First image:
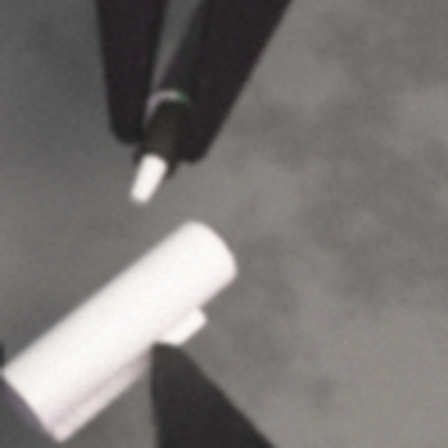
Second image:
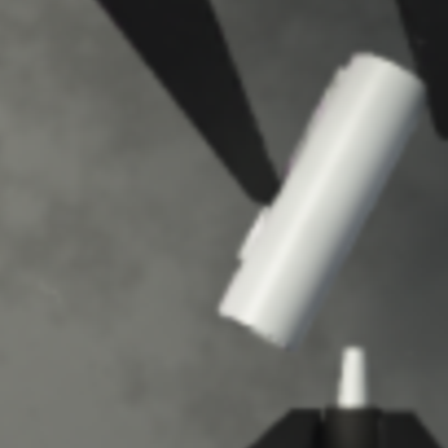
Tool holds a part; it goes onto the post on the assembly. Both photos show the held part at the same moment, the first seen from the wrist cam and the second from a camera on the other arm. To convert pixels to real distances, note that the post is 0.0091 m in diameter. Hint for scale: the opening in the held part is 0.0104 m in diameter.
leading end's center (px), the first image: (208, 251)
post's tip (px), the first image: (137, 200)
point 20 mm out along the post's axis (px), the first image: (94, 293)
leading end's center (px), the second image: (256, 332)
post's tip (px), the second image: (355, 350)
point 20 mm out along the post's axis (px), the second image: (359, 213)
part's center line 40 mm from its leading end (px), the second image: (381, 97)
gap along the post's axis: 3 mm
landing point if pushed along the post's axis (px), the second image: (255, 352)
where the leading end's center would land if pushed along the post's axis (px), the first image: (214, 238)

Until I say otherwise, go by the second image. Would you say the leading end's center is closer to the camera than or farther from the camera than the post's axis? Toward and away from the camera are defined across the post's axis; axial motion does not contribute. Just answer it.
farther

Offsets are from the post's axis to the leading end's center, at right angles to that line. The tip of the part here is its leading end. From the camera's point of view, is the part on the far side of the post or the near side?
The far side

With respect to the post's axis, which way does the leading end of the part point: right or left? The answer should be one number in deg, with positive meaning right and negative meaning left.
-25

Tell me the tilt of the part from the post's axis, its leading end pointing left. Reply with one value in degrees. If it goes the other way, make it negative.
+25

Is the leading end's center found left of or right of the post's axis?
left

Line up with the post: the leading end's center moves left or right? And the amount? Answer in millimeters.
right, 14 mm

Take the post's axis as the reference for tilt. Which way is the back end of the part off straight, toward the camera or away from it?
Toward the camera, by 4°.

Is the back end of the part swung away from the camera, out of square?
No

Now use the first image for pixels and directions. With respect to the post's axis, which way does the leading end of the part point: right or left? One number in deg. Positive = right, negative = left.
+26

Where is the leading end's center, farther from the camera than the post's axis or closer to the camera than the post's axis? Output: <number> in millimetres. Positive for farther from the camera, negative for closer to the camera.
+2
